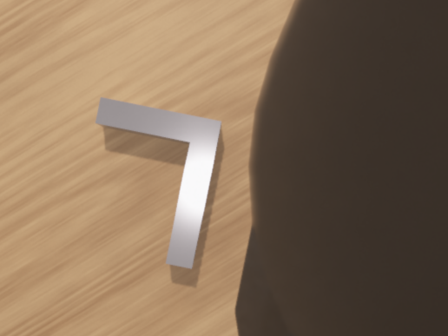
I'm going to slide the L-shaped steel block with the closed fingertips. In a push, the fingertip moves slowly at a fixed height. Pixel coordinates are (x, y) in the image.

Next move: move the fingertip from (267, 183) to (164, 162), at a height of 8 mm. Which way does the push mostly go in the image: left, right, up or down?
left

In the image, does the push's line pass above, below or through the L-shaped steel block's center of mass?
Through it

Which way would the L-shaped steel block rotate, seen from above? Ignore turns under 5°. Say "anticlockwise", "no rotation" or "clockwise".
no rotation
